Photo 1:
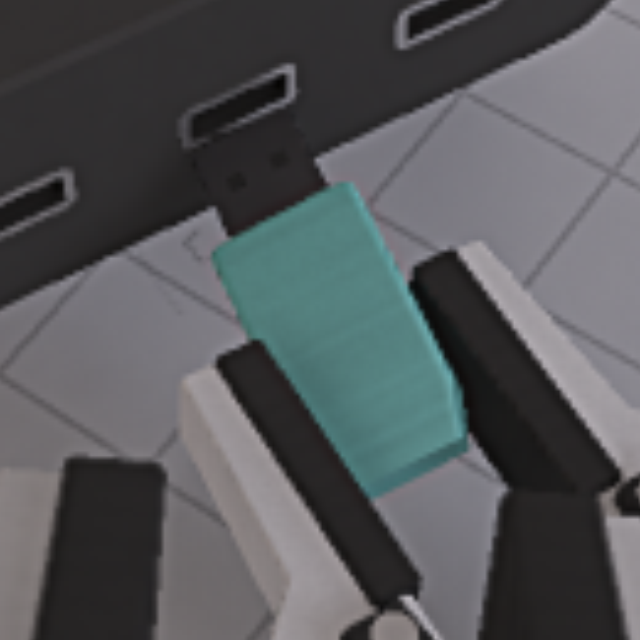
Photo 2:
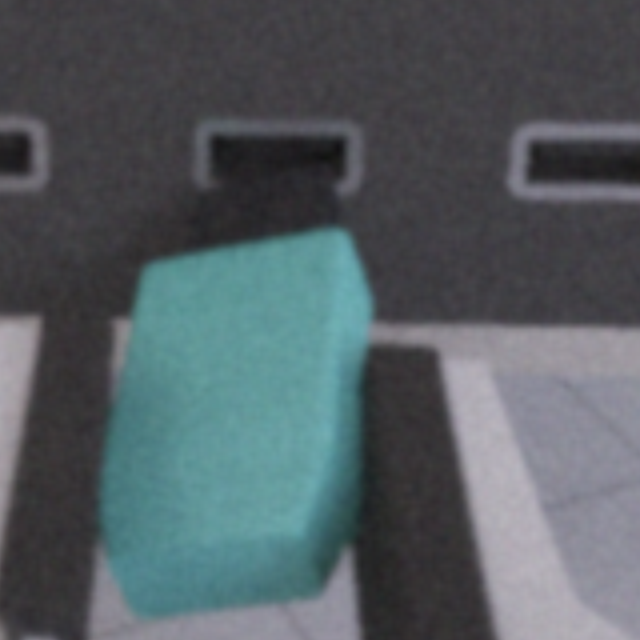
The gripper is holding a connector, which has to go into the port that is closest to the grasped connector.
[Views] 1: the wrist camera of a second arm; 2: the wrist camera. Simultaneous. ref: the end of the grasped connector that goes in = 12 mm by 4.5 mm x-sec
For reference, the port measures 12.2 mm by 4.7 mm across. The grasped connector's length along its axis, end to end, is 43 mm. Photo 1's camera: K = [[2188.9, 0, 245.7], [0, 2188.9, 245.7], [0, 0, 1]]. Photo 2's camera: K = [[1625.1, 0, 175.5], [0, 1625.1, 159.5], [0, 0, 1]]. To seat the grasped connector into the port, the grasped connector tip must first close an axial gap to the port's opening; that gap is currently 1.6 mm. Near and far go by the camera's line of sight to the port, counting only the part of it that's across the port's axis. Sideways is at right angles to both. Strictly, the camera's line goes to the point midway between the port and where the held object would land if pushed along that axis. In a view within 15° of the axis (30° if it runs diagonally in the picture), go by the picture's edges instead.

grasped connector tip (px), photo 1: [241, 135]
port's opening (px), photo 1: [238, 106]
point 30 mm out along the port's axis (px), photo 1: [380, 307]
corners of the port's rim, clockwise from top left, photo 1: [188, 116], [286, 71], [287, 97], [190, 142]
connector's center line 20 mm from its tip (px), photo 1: [316, 287]
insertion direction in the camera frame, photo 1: [-0.49, -0.72, 0.49]
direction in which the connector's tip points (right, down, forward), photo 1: [-0.40, -0.84, 0.37]
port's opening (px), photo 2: [278, 157]
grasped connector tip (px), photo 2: [269, 195]
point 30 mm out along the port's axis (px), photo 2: [285, 344]
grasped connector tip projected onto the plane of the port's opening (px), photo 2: [269, 186]
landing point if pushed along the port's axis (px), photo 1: [234, 124]
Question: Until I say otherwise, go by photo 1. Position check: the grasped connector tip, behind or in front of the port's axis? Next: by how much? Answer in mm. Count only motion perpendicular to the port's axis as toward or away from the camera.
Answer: behind, 2 mm
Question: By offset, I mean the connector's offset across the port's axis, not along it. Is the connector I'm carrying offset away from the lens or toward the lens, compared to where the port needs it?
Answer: It's offset away from the lens.
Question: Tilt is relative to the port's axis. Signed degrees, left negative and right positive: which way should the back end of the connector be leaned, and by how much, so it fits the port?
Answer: +8°
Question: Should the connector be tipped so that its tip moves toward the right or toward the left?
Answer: Its tip should move toward the left.
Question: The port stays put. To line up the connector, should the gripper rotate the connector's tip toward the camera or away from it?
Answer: Rotate the tip 7° away from the camera.
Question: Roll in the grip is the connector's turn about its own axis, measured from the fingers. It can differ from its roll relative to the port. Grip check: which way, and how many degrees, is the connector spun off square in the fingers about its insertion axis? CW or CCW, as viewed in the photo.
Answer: CCW 23°
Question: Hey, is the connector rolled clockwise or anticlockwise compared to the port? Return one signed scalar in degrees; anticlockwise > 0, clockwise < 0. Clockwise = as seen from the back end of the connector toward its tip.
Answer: 18
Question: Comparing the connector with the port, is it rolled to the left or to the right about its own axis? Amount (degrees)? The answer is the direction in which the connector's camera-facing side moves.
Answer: left, 18°
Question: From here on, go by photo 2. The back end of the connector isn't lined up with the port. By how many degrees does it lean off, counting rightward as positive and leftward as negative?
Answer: -6°
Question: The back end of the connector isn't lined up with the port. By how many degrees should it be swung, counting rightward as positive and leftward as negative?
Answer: +6°
